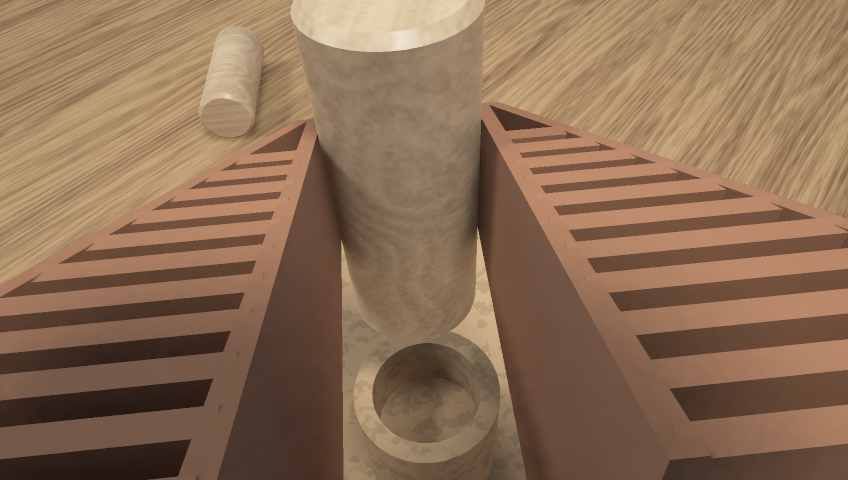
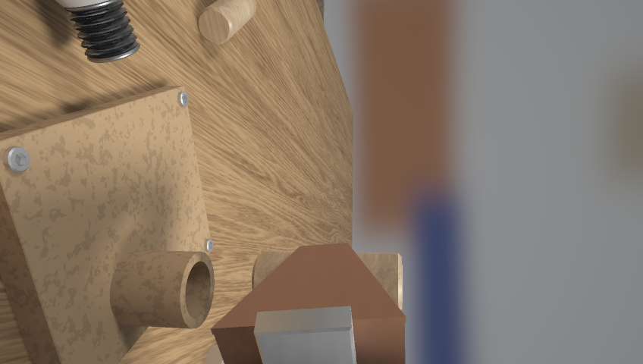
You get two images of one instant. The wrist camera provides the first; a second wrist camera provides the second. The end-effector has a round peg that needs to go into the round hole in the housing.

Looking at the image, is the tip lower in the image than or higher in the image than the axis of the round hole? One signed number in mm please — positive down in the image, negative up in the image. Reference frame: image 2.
-5
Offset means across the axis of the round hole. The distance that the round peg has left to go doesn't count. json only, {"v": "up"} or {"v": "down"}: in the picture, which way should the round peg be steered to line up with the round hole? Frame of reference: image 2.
{"v": "down"}
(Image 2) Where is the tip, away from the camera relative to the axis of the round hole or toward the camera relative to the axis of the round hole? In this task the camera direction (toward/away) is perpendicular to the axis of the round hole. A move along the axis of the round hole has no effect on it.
away
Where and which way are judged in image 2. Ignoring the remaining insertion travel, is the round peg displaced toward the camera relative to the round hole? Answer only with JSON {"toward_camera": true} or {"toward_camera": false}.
{"toward_camera": false}
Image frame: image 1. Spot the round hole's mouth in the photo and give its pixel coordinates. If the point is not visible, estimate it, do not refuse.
(426, 389)
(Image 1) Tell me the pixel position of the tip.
(415, 293)
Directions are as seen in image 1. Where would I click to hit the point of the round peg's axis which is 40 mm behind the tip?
(395, 84)
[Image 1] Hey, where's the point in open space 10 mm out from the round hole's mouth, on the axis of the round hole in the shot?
(424, 362)
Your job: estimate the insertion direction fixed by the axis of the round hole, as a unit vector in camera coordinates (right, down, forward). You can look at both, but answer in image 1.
[0.04, 0.67, 0.74]
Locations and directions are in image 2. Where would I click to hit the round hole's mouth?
(198, 289)
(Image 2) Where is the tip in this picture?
(259, 277)
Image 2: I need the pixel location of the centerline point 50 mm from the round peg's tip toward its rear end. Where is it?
(398, 282)
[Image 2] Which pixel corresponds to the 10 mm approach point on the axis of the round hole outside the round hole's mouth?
(224, 290)
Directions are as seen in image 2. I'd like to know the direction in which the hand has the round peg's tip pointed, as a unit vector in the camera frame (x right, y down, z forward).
[-0.98, 0.01, 0.19]
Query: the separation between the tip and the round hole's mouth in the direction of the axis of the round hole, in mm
21 mm
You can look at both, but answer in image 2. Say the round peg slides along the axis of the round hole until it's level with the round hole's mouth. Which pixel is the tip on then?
(204, 276)
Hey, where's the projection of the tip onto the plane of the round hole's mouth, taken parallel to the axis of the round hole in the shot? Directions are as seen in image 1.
(421, 360)
